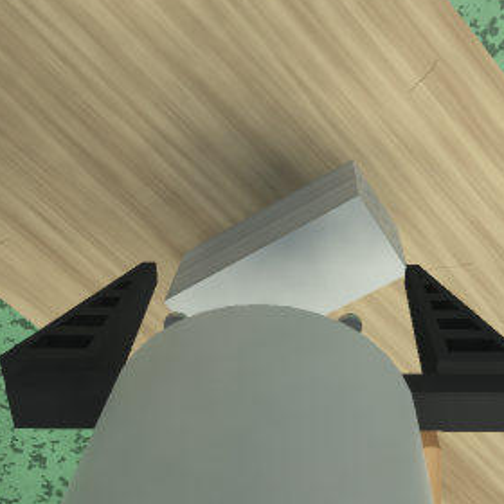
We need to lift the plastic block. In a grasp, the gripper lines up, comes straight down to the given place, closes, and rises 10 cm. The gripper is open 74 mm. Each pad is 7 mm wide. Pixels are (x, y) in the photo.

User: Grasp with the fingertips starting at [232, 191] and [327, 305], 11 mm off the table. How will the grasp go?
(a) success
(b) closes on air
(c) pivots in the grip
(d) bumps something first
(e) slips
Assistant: a
